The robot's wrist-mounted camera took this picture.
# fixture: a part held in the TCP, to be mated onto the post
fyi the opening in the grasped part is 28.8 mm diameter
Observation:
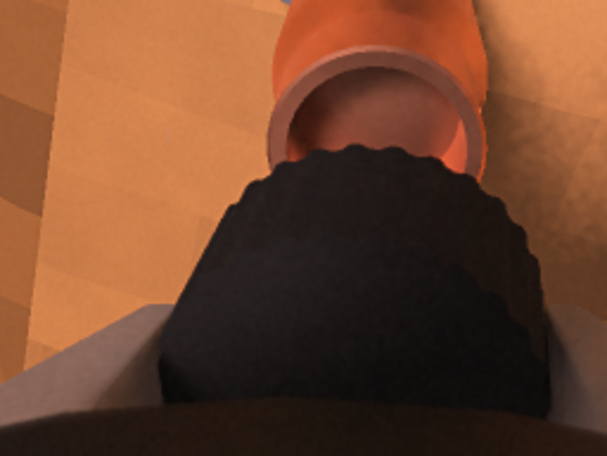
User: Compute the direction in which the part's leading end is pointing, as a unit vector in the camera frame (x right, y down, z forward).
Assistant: [0.10, -0.47, 0.88]

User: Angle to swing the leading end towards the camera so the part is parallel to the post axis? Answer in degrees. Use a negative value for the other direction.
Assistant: -1

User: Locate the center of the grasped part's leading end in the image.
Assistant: (372, 298)

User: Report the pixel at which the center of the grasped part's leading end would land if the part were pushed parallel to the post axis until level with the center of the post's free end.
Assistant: (377, 167)

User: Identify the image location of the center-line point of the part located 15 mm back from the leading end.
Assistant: (351, 399)

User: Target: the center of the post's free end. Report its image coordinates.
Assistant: (376, 152)

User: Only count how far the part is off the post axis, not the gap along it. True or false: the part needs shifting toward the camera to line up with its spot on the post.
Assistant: True
